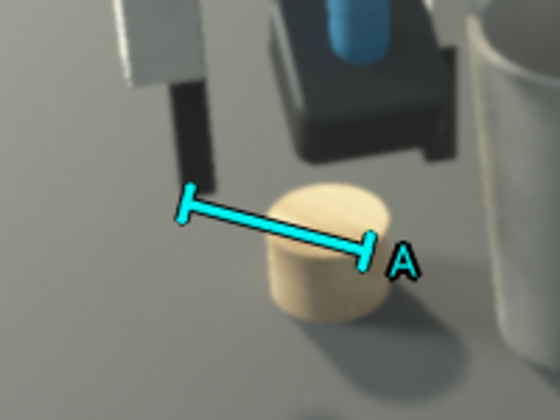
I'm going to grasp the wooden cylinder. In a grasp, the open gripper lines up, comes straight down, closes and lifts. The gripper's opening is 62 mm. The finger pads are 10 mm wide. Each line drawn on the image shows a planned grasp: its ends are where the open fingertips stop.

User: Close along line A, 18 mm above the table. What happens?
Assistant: A finger hits the wooden cylinder on the way in.
